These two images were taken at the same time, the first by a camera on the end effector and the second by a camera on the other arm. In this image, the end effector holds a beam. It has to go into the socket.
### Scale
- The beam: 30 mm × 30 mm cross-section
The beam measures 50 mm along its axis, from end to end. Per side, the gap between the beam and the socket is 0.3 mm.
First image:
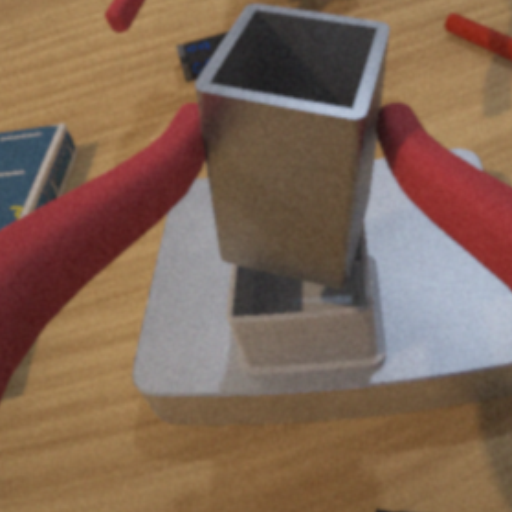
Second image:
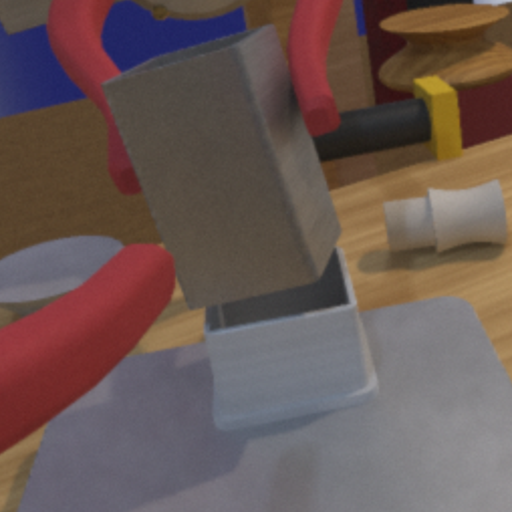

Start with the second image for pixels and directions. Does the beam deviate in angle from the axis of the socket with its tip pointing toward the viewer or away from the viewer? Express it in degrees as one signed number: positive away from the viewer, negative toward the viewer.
-6

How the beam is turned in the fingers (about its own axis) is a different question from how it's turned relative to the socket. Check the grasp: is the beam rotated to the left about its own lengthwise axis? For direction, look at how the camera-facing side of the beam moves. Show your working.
Across its tip, its midline runs from (208, 281) to (332, 252)
Square in the fingers, that would run from (204, 288) to (333, 246)
So it's rolled about 16° to the left
Final answer: Yes

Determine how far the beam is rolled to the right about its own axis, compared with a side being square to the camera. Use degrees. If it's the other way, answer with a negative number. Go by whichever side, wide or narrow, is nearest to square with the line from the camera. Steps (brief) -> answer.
Across its tip, its midline runs from (208, 281) to (332, 252)
Square to the camera, that would run from (204, 291) to (332, 244)
So it's rolled about 22° to the left
Final answer: -22

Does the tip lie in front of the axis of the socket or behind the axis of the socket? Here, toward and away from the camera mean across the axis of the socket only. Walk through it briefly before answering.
The second image: tip at (269, 267), socket at (278, 285)
The first image: tip at (297, 225), socket at (298, 261)
Let g be the gap along the axis, d the offset away from the second image's camera, and s the offset to the right in the second image
s ≈ -1.1 mm
In the second image it looks 4.4 mm out along the axis: 0.9 g + 0.44 d = 4.4
In the first image it looks 8.5 mm out along the axis: 0.66 g - 0.75 d + 0.1 s = 8.5
Solving: g = 7.3 mm, d = -5.0 mm
Final answer: In front

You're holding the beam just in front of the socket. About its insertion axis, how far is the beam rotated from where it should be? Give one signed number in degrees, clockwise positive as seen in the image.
+16°

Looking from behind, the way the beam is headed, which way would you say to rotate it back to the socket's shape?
Counterclockwise.
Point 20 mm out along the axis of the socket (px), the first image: (285, 203)
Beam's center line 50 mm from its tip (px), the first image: (298, 55)
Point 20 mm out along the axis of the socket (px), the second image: (263, 207)
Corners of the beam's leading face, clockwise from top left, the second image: (227, 255), (343, 227), (318, 281), (185, 311)
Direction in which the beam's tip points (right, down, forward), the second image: [0.28, 0.92, 0.28]
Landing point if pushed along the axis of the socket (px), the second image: (274, 296)
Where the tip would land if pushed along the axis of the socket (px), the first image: (302, 246)

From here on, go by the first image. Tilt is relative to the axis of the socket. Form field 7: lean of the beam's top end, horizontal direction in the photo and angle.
Right, 8°

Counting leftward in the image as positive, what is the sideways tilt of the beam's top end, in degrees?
-8°
